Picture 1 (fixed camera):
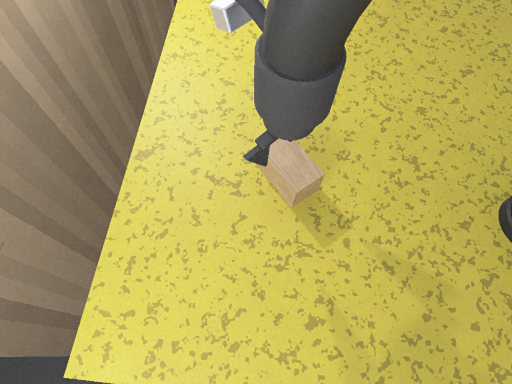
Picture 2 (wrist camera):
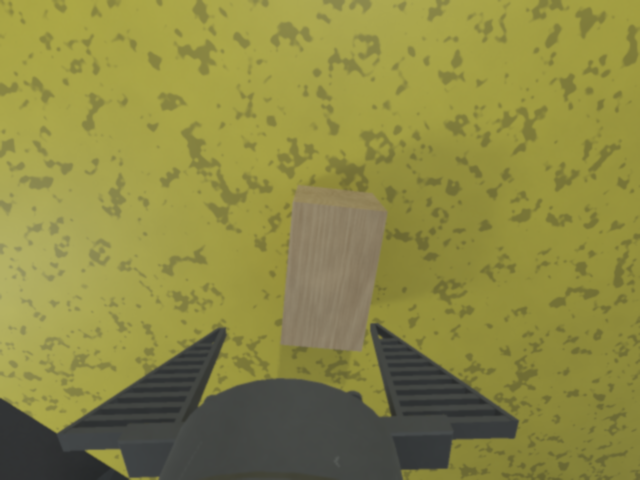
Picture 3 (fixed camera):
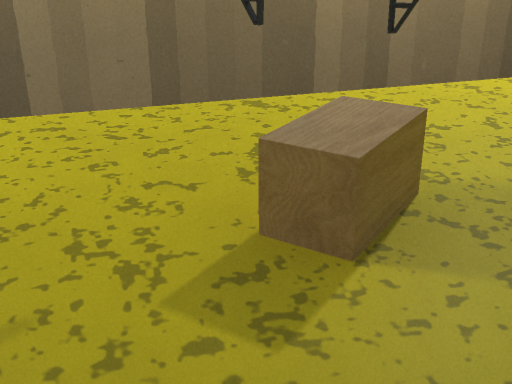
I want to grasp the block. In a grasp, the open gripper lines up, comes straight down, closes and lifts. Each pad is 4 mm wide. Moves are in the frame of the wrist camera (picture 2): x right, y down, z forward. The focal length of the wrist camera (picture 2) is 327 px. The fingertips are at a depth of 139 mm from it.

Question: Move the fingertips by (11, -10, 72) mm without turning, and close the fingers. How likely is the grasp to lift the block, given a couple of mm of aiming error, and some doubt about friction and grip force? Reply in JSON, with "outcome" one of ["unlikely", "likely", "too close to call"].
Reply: {"outcome": "likely"}

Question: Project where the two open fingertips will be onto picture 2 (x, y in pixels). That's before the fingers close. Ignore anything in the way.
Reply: (276, 284) and (370, 282)

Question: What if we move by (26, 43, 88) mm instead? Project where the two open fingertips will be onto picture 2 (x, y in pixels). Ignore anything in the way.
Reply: (300, 357) and (388, 355)

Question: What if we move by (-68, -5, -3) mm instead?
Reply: (61, 321) and (207, 317)

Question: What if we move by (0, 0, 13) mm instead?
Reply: (234, 323) and (365, 319)

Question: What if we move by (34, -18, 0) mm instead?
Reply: (307, 289) and (450, 285)

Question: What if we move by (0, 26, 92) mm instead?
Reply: (263, 332) and (350, 330)

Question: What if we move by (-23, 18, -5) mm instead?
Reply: (167, 378) and (316, 374)

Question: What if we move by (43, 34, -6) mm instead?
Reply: (327, 419) and (477, 415)

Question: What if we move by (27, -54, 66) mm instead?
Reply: (300, 216) and (397, 213)
